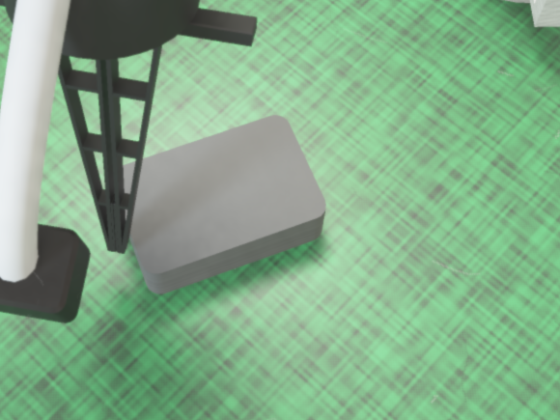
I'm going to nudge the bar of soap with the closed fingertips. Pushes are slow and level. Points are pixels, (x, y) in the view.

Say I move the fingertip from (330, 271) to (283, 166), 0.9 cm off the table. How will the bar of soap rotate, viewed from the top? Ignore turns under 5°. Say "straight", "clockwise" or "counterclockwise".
counterclockwise
